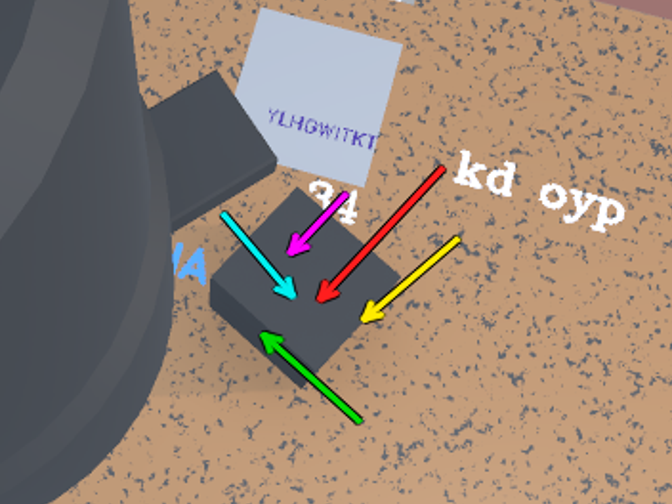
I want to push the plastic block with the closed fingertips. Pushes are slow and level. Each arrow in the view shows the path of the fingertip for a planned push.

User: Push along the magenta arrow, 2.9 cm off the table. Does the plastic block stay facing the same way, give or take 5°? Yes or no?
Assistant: No
